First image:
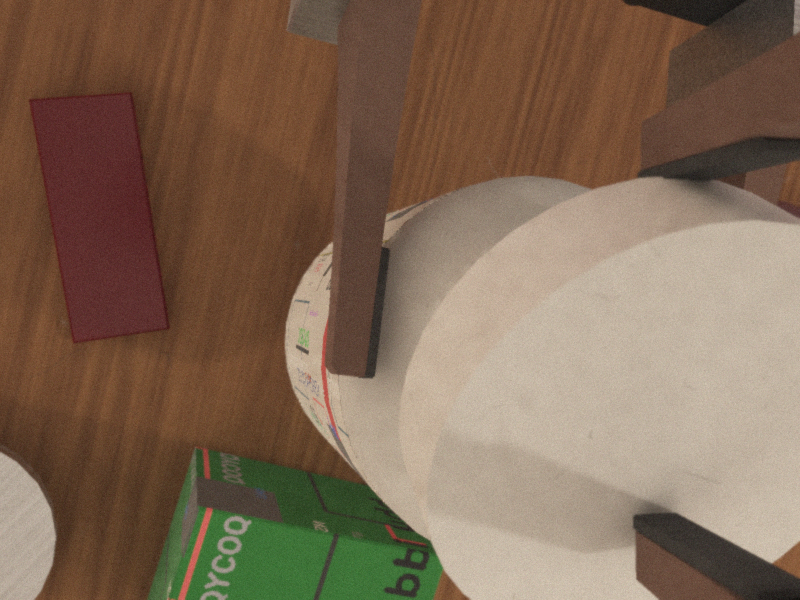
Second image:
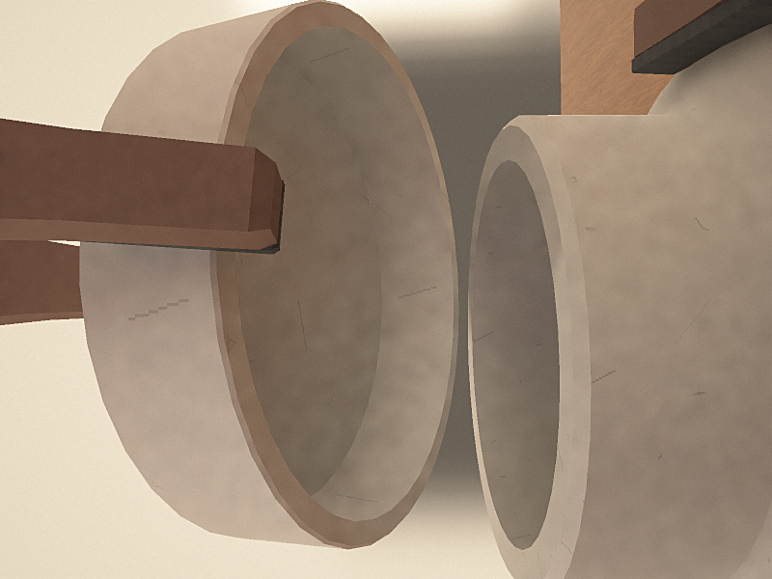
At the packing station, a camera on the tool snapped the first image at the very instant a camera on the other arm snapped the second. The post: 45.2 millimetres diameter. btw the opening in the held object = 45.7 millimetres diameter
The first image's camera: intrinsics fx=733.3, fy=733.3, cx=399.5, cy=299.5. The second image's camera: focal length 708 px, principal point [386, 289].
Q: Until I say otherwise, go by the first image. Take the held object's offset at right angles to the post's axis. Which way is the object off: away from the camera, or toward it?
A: toward

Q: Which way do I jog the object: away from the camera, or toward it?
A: away
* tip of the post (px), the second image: [504, 350]
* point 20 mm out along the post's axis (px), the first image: [719, 416]
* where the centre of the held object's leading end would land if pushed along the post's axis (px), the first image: [561, 376]
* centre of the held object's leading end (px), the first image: [616, 389]
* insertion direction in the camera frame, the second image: [1.00, -0.02, 0.05]
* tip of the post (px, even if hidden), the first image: [613, 390]
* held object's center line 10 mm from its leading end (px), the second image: [288, 279]
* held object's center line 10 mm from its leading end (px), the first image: [663, 446]
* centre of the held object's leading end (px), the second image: [377, 273]
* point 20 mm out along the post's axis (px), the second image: [300, 354]

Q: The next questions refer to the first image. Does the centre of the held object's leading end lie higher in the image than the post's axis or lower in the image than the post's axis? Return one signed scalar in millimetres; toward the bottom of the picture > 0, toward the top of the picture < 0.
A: 0

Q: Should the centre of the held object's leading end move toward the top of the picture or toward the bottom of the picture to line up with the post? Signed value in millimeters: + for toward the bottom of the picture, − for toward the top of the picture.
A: 0

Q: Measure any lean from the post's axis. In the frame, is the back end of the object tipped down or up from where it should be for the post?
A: down

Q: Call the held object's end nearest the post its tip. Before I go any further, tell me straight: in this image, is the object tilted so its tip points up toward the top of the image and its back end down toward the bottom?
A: Yes
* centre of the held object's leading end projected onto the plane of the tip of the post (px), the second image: [505, 271]

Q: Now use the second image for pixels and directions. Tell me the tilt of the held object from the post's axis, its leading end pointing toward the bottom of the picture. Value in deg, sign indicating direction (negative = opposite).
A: -1
